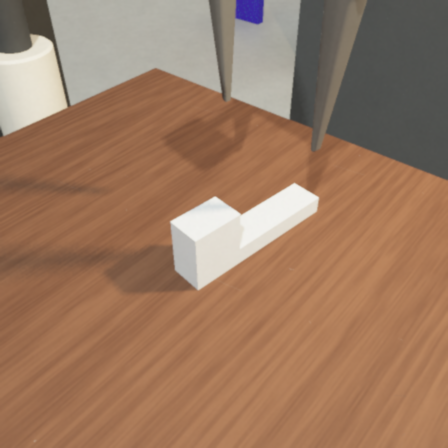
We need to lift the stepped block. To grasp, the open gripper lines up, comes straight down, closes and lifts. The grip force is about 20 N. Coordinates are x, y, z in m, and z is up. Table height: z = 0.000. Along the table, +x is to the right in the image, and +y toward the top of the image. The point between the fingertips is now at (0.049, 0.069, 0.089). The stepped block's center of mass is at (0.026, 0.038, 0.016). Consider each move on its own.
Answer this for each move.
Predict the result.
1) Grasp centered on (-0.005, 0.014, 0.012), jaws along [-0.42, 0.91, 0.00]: It's held firmly, and lifts cleanly.
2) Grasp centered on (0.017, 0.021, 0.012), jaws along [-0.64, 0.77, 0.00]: It's held firmly, and lifts cleanly.
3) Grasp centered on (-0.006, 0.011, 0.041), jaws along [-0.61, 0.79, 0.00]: It's held firmly, and lifts cleanly.
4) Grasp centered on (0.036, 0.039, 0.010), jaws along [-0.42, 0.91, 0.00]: It's held firmly, and lifts cleanly.
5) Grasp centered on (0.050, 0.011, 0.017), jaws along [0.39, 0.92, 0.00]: The fingers miss it, and close on air.
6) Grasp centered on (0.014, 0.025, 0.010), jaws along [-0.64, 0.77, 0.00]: It's held firmly, and lifts cleanly.
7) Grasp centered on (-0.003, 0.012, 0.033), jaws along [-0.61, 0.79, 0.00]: It's held firmly, and lifts cleanly.
